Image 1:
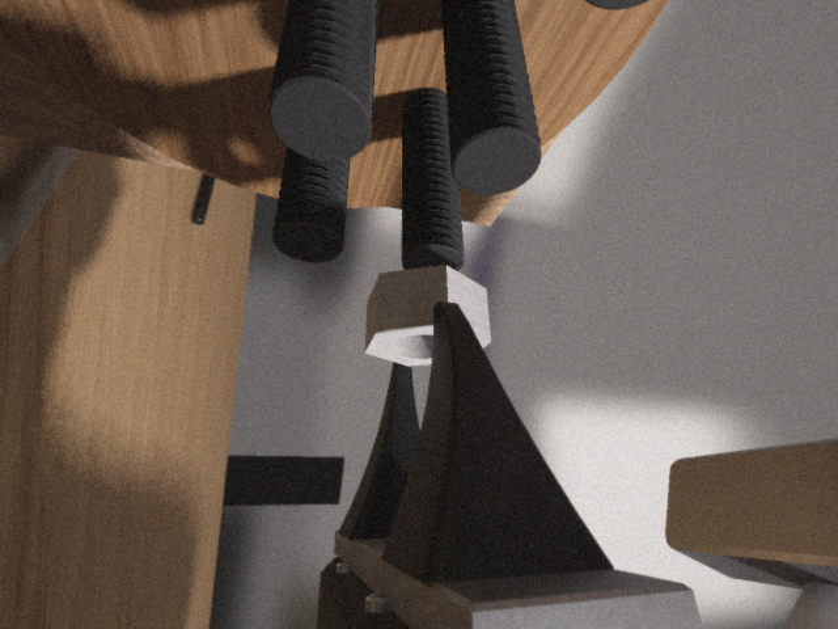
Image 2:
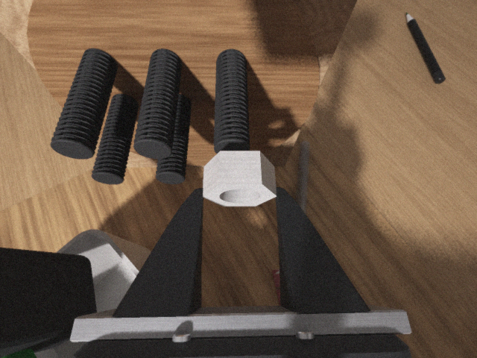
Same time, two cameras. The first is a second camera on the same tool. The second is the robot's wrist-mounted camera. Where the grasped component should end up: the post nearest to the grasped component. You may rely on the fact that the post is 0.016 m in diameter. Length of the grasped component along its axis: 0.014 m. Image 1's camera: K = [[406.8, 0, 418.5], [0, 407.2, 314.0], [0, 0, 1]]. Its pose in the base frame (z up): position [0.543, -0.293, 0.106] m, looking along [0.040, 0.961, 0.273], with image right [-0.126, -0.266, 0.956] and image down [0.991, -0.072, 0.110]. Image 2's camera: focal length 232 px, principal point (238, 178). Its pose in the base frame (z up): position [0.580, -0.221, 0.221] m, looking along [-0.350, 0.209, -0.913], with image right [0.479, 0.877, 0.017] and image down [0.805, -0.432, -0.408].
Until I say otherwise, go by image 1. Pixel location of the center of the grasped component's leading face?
(424, 294)
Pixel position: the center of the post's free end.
(433, 264)
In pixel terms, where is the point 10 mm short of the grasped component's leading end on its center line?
(425, 333)
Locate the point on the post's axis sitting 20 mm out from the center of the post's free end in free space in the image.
(435, 341)
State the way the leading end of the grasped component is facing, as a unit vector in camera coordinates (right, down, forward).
[-0.01, -0.91, 0.41]
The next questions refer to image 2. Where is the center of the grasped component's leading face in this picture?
(239, 166)
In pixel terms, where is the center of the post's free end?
(231, 150)
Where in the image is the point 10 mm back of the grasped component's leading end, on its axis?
(239, 188)
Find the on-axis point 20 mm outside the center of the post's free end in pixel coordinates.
(232, 194)
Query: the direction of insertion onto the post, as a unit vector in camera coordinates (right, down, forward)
[-0.02, -0.91, 0.41]
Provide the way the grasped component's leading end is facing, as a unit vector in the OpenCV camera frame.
[-0.02, -0.91, 0.40]
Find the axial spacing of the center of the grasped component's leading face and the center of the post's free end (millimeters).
7.0 mm
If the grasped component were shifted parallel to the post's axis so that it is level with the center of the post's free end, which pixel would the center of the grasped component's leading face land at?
(238, 151)
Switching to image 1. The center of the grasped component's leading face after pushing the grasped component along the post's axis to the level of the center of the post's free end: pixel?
(424, 269)
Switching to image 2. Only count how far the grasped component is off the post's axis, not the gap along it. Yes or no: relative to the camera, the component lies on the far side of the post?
Yes
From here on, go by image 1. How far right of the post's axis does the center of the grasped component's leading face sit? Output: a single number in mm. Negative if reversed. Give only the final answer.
-2.2
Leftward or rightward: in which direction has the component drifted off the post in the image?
Leftward
